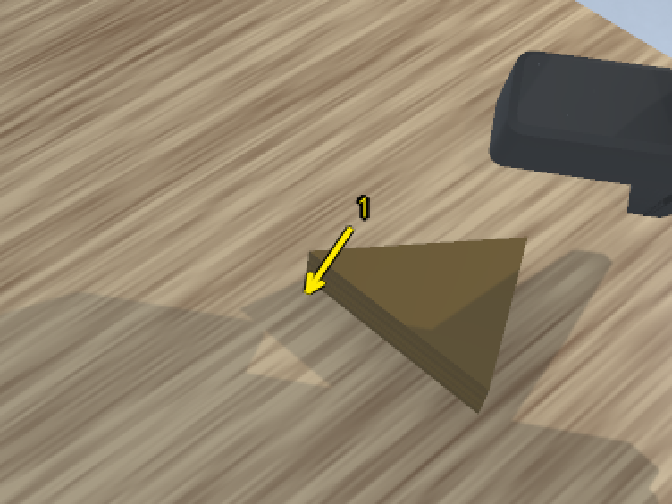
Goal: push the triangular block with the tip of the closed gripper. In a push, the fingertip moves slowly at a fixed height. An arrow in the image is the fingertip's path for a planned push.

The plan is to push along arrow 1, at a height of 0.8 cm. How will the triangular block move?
It slides, and turns counterclockwise by about 25° (seen from above).
